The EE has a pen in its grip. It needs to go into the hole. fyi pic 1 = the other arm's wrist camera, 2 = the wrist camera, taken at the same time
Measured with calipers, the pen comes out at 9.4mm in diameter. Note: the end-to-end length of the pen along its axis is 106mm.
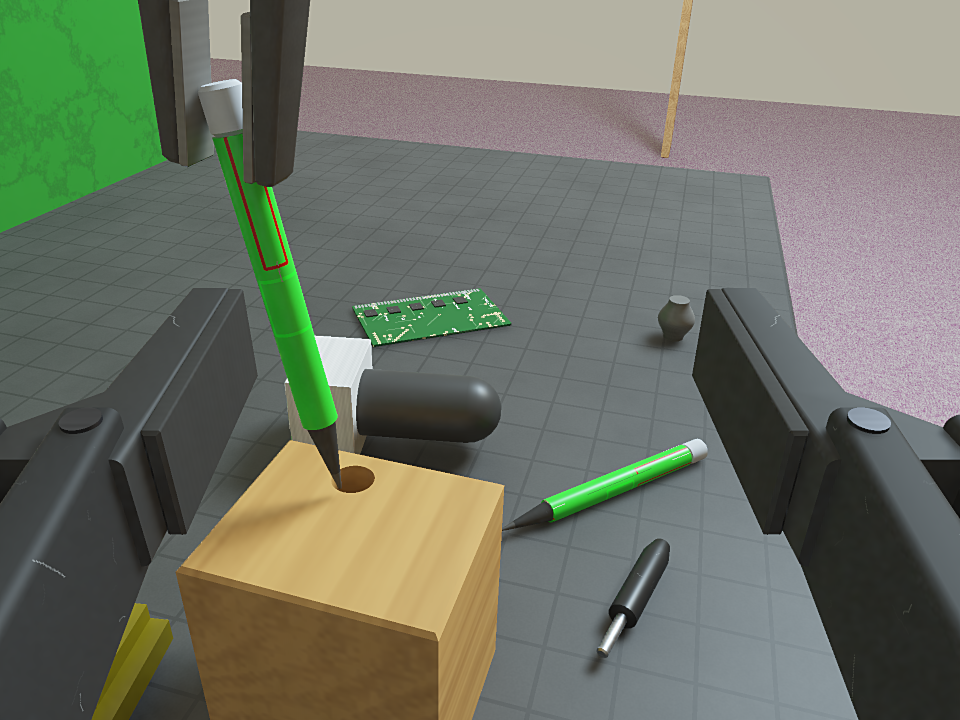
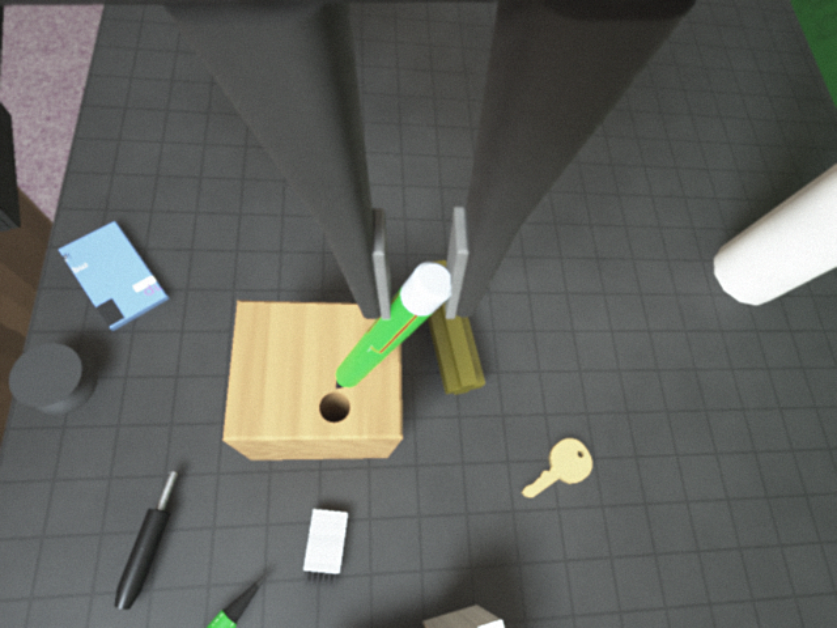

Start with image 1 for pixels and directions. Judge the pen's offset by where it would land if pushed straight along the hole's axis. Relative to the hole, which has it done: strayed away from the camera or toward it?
toward
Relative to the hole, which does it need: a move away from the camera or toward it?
away
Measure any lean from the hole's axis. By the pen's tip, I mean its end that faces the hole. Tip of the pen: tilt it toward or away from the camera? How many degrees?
Away, 6°
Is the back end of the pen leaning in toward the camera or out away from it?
away
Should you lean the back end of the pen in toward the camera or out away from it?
toward
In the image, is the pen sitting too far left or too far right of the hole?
Left
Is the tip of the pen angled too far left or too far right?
Too far right
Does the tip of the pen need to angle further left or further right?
Further left
